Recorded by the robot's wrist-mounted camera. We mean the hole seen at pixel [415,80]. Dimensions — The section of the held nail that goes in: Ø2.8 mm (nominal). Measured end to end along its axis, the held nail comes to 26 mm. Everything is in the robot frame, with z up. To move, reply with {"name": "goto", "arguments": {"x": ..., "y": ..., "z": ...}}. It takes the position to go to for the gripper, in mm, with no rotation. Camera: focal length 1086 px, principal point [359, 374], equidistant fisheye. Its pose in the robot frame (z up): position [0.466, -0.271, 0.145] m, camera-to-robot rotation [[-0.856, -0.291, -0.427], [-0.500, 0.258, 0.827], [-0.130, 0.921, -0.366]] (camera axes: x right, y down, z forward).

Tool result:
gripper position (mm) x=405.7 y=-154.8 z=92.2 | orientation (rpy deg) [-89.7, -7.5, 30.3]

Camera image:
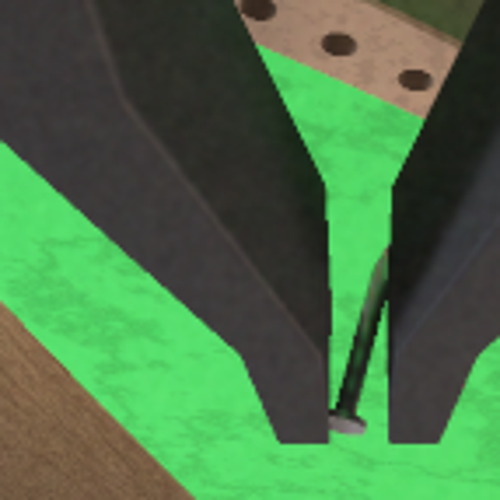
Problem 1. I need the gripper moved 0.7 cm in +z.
{"name": "goto", "arguments": {"x": 405.7, "y": -154.8, "z": 99.2}}

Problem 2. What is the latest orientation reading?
[-89.7, -7.5, 30.3]
